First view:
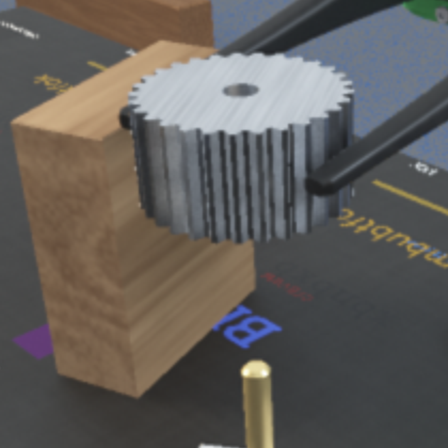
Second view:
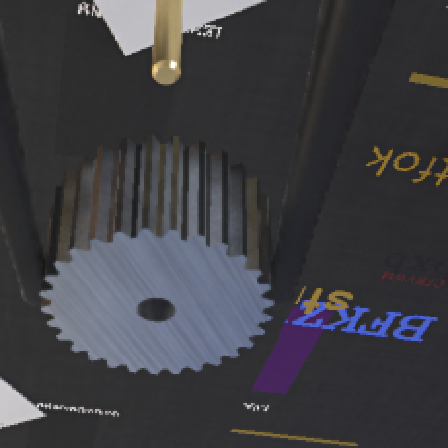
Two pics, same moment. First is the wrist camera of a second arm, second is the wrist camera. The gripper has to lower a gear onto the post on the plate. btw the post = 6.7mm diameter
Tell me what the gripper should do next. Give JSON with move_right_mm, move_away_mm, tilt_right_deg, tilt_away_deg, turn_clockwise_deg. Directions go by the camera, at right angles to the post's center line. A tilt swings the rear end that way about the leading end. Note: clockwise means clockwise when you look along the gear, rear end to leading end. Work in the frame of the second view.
{"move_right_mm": 0.1, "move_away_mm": 0.0, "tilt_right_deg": 0, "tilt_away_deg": 0, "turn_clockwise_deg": 0}
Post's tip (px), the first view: (255, 366)
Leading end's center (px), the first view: (246, 194)
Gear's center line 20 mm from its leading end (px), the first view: (241, 103)
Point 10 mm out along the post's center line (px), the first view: (254, 331)
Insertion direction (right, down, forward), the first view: [0.02, 0.80, 0.61]
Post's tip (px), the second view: (166, 75)
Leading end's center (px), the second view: (160, 222)
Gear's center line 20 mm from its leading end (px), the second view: (156, 299)
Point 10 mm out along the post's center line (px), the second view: (165, 105)
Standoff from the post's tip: 44.5 mm
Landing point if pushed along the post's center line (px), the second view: (166, 75)
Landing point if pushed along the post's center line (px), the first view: (255, 366)
